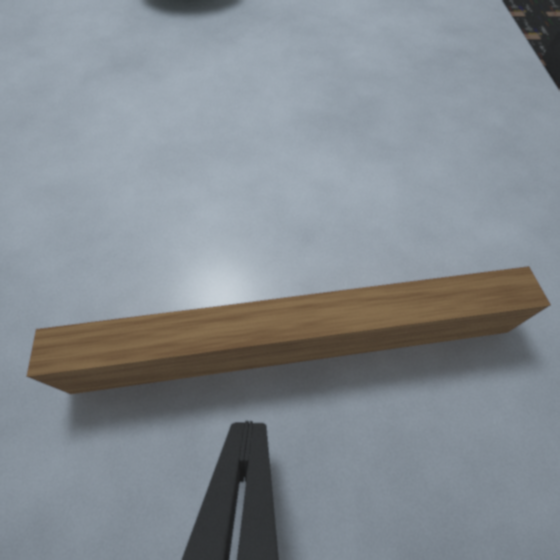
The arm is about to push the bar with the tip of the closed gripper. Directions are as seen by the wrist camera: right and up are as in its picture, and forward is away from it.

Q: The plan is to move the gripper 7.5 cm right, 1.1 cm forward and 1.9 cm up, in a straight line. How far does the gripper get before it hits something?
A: All the way

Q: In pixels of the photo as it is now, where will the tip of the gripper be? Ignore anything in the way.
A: (454, 367)

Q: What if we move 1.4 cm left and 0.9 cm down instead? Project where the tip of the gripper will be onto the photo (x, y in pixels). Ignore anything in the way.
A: (208, 457)
